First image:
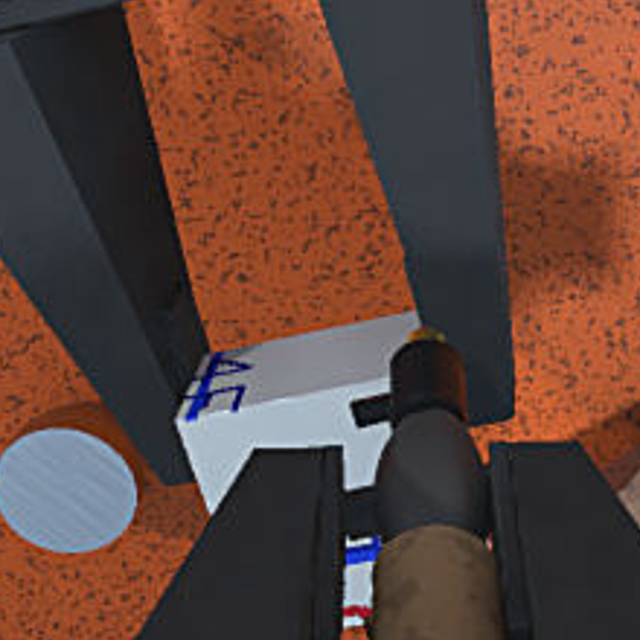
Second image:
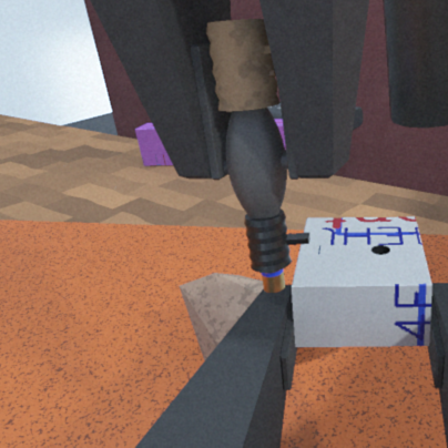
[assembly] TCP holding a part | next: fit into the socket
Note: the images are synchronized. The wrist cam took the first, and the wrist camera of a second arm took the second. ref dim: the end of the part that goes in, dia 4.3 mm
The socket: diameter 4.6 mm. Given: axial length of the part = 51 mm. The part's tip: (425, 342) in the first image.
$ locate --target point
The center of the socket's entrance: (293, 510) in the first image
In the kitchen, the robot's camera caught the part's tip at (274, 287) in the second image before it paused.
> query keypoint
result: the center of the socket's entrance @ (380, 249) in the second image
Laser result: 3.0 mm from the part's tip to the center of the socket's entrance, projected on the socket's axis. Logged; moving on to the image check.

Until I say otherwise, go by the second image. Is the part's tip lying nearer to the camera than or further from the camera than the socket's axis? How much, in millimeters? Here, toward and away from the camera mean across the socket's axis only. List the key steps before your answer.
The second image: tip at (274, 287), socket at (380, 249)
The first image: tip at (425, 342), socket at (293, 510)
Let g be the gap along the axis, d the offset away from the second image's camera, and s the offset to the right in the second image
s ≈ -23.4 mm
In the second image it looks -7.7 mm out along the axis: 0.87 g + 0.49 d + 0.05 s = -7.7
In the first image it looks 9.5 mm across the axis (right is positive): 0.55 d - 0.84 s = 9.5
Solving: g = 2.9 mm, d = -18.5 mm
=> nearer, 18.5 mm

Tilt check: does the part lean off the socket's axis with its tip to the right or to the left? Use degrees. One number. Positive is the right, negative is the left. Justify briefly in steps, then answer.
Tip at (274, 287)
50 mm back along its center line: (238, 28)
If it were straight, that would be at (253, 29)
The difference has a component of 18.7 px to the left
At about 5.98 px/mm, that's 18.7 / 5.98 = 3.1 mm
Its back end leans asin(3.1 / 50) = 4° that way, so its tip points to the right
=> 4
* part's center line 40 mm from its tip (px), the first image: (436, 606)
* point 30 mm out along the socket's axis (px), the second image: (381, 129)
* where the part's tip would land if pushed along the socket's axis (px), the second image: (275, 300)
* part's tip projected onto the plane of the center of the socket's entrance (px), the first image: (426, 330)
